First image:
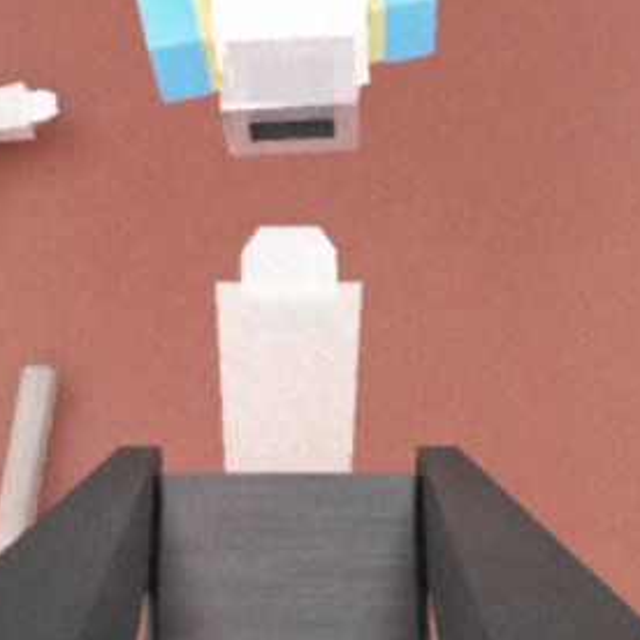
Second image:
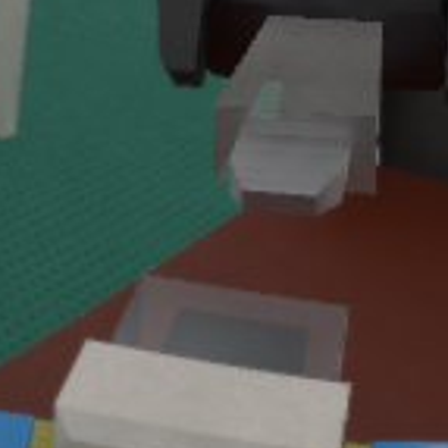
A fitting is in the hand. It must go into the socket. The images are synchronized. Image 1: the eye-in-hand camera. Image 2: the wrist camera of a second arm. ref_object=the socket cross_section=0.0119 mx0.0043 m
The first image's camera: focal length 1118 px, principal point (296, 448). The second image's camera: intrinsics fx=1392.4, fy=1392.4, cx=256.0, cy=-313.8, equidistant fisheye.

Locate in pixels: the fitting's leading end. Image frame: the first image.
(289, 233)
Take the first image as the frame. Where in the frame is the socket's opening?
(291, 130)
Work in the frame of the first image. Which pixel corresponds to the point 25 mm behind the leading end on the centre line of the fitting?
(288, 405)
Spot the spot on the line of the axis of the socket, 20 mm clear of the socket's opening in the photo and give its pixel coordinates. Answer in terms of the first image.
(291, 254)
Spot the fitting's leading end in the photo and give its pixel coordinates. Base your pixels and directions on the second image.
(279, 203)
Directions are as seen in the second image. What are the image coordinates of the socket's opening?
(241, 336)
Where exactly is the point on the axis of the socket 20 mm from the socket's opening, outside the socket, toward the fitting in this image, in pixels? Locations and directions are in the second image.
(277, 225)
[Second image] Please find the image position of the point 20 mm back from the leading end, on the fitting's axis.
(307, 109)
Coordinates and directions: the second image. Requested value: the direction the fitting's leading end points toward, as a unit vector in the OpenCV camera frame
[-0.17, 0.21, -0.96]
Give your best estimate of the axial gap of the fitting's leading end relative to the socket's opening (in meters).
0.0190 m
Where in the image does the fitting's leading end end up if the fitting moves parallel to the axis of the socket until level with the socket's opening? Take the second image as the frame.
(244, 307)
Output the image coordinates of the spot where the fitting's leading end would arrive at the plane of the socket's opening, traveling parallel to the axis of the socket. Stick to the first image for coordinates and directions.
(289, 114)
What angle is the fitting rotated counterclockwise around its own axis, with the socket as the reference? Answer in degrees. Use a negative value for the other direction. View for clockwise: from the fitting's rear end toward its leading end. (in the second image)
-4
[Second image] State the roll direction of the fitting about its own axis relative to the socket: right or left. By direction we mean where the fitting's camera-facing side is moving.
left
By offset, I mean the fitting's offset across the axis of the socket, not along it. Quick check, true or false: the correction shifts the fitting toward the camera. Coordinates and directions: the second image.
False
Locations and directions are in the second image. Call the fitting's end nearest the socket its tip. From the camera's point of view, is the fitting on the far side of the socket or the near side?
The near side
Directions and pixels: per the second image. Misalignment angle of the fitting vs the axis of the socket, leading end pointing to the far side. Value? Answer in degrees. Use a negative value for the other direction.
2
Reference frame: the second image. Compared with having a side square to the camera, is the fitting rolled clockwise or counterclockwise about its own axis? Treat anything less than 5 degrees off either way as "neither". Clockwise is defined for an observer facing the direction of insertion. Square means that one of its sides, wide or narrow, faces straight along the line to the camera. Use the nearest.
clockwise
